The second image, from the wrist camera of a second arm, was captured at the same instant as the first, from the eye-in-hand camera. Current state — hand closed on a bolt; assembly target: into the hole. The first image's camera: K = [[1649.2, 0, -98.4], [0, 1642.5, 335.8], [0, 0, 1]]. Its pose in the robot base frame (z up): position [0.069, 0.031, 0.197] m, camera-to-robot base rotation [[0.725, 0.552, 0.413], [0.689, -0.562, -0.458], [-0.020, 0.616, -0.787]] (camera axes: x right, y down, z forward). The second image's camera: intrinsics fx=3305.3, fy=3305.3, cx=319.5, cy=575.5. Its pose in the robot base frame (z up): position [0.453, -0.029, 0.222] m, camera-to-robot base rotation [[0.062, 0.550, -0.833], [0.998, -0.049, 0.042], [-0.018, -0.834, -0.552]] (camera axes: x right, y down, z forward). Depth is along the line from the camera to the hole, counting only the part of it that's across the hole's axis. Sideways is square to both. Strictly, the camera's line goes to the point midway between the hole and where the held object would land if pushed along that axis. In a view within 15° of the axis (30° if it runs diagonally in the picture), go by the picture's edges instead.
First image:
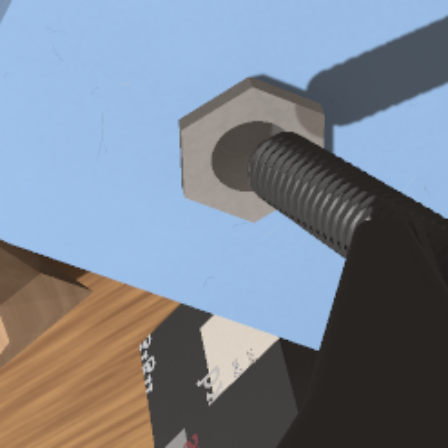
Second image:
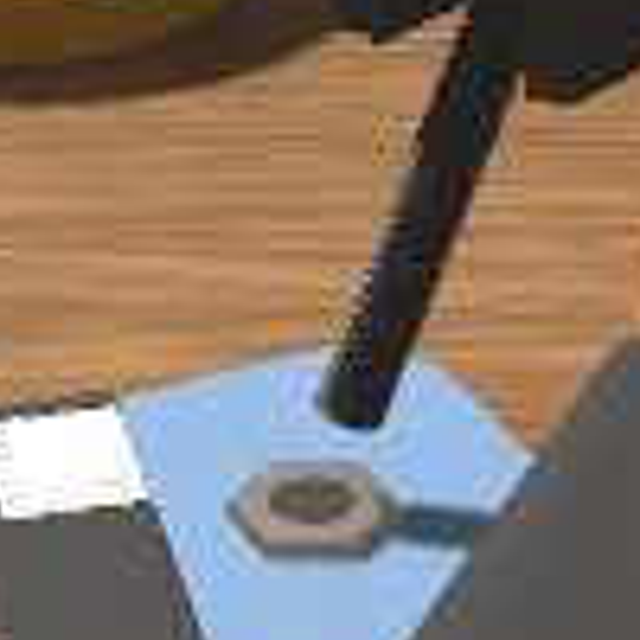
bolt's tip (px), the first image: (280, 167)
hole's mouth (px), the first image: (253, 157)
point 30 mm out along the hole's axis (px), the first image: (298, 320)
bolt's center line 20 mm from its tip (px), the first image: (364, 220)
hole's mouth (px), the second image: (313, 500)
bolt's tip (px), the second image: (347, 413)
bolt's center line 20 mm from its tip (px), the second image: (414, 244)
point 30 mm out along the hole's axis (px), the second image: (307, 243)
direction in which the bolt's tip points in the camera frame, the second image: [-0.33, 0.83, 0.45]
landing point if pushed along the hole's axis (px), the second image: (348, 487)
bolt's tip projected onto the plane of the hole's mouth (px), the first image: (267, 123)

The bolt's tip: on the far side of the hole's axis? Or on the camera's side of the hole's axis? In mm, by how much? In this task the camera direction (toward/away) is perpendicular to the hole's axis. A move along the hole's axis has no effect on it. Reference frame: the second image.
2.4 mm to the far side

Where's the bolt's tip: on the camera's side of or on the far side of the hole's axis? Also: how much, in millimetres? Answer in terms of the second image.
2.4 mm to the far side

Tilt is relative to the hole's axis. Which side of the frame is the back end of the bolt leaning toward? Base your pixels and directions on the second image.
Right

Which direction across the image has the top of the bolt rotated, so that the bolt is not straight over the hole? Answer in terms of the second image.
Right

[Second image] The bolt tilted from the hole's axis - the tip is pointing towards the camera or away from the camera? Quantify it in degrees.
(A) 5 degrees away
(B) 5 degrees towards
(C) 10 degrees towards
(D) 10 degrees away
B

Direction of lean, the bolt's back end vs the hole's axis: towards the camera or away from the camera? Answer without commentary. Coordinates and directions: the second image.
away

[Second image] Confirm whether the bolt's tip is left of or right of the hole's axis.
right
